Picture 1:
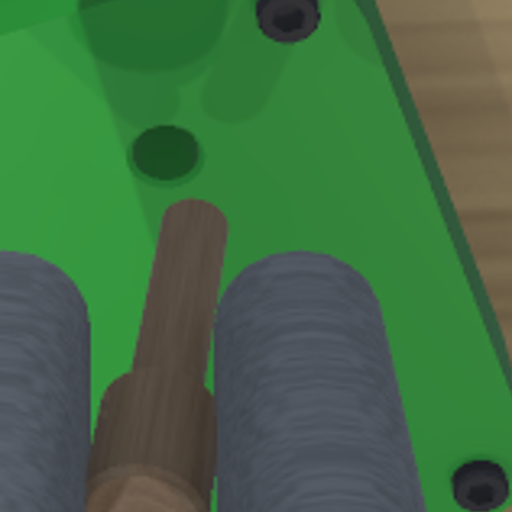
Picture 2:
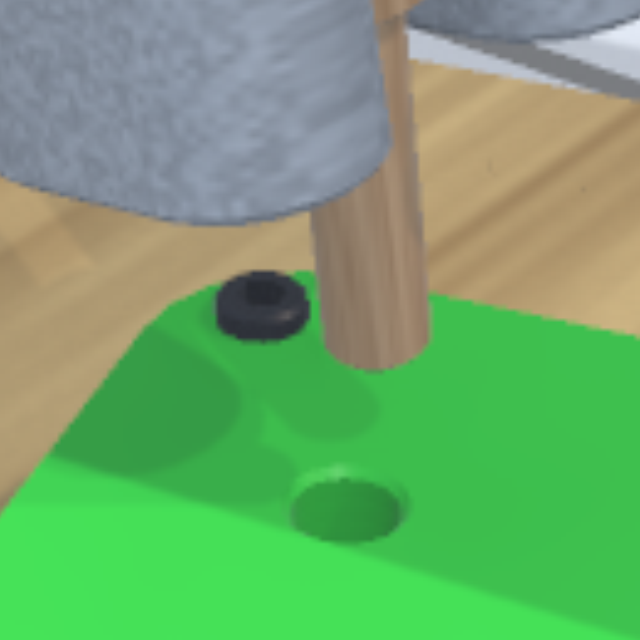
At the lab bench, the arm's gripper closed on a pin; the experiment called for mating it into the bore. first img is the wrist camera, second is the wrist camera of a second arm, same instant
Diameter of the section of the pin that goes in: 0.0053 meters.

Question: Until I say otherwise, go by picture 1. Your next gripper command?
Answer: Swing the pin's back end 7.7° right, pivoting on its tip. Move the pin 2.3 mm left. Then slide it straight in.
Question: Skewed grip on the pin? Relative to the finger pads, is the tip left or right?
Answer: Right
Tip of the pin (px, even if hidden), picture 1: (195, 220)
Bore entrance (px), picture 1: (165, 156)
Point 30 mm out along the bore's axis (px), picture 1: (168, 424)
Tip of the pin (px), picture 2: (378, 344)
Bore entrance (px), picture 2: (346, 504)
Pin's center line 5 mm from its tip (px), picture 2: (370, 263)
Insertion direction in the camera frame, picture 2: [0.02, 0.80, 0.60]
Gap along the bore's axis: 8.3 mm
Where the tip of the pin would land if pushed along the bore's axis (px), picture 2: (375, 483)
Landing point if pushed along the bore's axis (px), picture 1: (193, 155)
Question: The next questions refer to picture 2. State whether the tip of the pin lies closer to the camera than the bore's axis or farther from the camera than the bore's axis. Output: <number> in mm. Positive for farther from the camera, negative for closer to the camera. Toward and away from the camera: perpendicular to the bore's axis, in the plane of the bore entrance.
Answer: 1.8
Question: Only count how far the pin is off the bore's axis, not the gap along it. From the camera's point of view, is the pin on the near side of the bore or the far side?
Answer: The far side.
